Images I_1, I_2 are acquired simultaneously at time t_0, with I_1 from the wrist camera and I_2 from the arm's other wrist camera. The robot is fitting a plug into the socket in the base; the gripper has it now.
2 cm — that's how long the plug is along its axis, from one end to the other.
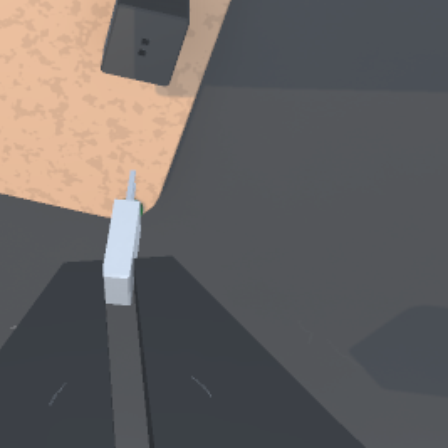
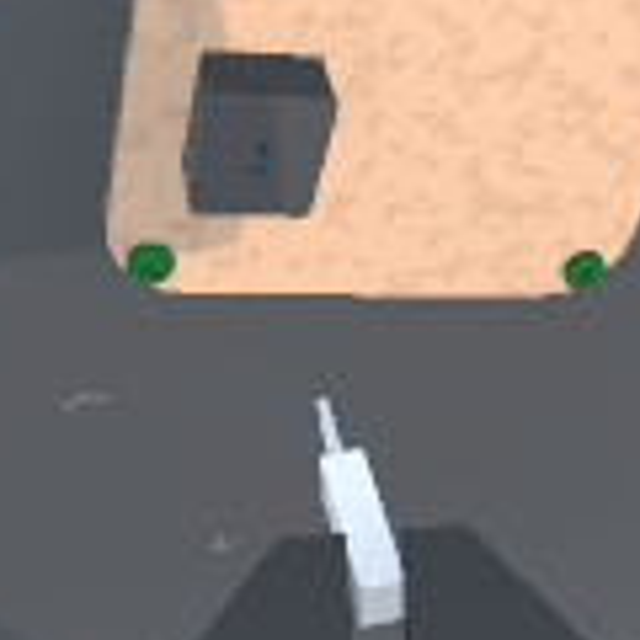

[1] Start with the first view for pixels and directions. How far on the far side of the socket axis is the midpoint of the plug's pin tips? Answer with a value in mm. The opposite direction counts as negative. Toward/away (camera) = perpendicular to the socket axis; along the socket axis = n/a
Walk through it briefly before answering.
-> The first view: tip at (133, 178), socket at (143, 47)
The second view: tip at (322, 411), socket at (262, 160)
Let g be the gap along the axis, d the offset away from the first view's camera, and s the offset to the right in the first view
s ≈ 0.1 mm
In the first view it looks 19.6 mm out along the axis: 0.57 g + 0.82 d = 19.6
In the second view it looks 22.1 mm out along the axis: 0.65 g - 0.75 d - 0.14 s = 22.1
Solving: g = 34.2 mm, d = 0.1 mm
=> 0.1

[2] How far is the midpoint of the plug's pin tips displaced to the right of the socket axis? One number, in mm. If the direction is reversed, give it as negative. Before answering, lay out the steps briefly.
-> Tip at (133, 178), socket at (143, 47)
Gap along the axis ≈ 34.1 mm
Pushed straight in, it lands at (144, 47)
Its miss has a component of 0.6 px right
Scale that way ≈ 5.44 px/mm
Offset = 0.6 / 5.44 = 0.1 mm
=> 0.1

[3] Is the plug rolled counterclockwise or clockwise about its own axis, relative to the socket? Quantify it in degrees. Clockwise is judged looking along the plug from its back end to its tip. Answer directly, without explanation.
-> 14° counterclockwise

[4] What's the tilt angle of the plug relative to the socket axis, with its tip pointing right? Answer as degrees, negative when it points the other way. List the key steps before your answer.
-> Tip at (133, 178)
20 mm back along its center line: (116, 289)
If it were straight, that would be at (123, 288)
The difference has a component of 7.1 px left
At about 7.8 px/mm, that's 7.1 / 7.8 = 0.9 mm
Its back end leans asin(0.9 / 20) = 3° that way, so its tip points right
=> 3
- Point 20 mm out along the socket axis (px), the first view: (137, 117)
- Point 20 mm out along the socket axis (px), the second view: (295, 296)
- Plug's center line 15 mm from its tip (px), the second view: (365, 549)
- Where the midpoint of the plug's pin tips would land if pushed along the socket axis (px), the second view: (261, 160)
